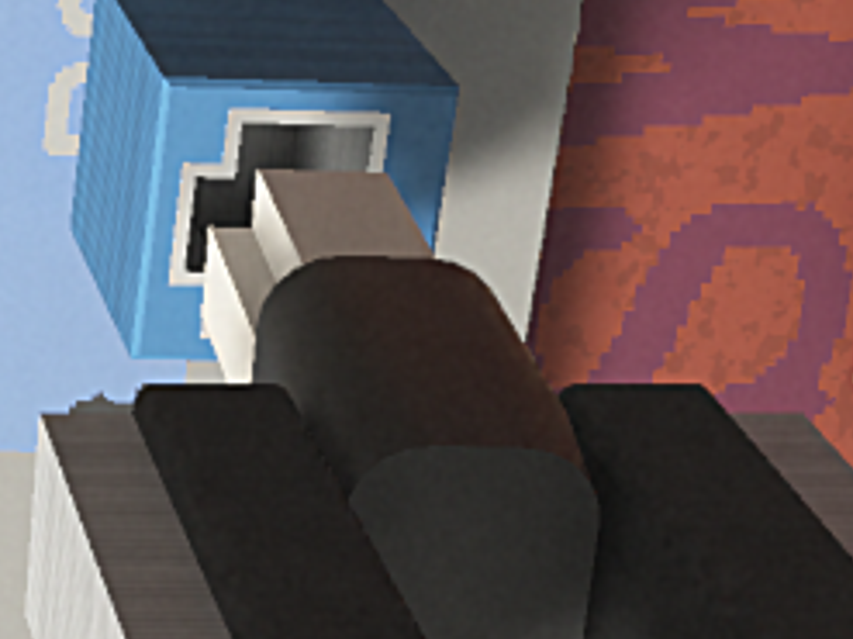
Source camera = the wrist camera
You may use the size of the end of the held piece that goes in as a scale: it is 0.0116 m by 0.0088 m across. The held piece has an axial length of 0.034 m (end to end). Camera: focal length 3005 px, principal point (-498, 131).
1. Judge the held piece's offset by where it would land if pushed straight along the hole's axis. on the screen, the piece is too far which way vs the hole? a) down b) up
b

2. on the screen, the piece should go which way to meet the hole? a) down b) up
a

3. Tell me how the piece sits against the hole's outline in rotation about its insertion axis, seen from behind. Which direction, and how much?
Counterclockwise, 2 degrees

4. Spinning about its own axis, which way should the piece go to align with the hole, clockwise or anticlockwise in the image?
It should go clockwise.

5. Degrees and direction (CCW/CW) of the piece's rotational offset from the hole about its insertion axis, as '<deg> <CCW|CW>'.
2 CCW

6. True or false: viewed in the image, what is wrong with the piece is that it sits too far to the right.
False

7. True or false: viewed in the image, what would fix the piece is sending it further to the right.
True

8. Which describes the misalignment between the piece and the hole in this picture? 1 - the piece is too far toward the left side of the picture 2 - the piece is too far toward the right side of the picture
1

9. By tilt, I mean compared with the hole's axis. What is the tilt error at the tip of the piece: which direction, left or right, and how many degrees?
Right, 4°

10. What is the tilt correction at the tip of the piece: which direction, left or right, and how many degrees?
Left, 4°
